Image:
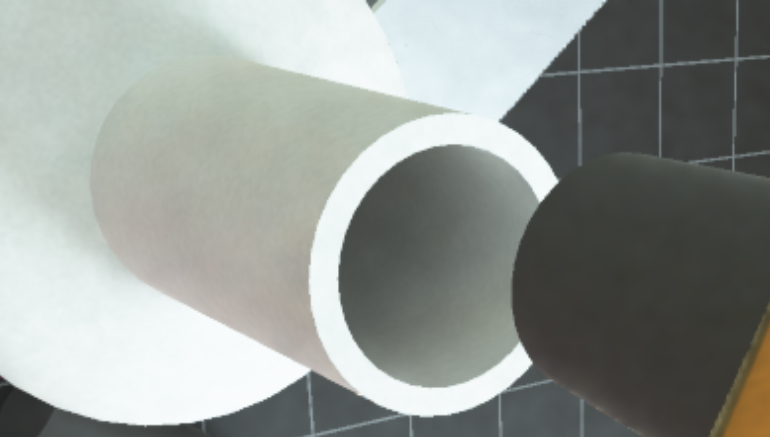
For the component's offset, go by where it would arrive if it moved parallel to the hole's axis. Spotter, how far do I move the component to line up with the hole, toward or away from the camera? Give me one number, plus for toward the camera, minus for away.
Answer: -5.3 mm
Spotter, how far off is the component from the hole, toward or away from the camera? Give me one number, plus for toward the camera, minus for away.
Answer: +5.3 mm
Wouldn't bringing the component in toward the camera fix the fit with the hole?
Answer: No
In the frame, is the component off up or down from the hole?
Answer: up
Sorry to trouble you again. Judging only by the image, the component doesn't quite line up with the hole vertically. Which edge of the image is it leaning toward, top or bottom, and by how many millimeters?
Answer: Top, 3.7 mm
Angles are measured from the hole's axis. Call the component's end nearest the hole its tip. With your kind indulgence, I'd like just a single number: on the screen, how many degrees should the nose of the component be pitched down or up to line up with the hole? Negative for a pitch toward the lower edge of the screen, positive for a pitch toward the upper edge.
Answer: -2°
